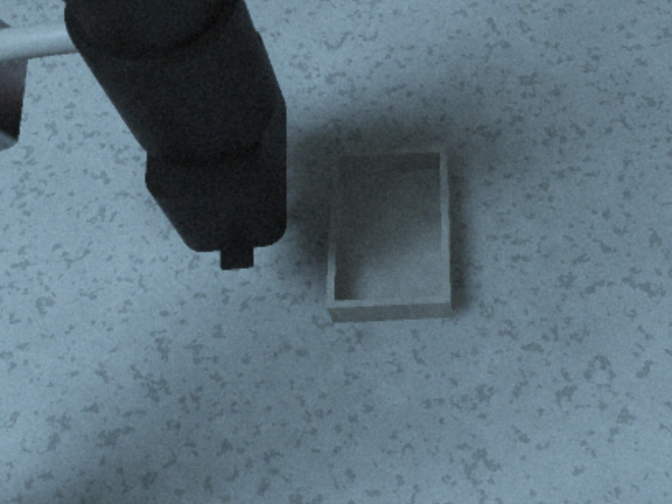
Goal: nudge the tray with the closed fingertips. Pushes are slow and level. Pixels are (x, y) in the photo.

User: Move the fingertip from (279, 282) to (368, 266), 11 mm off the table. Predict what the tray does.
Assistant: It slides, and turns counterclockwise by about 15° (seen from above).
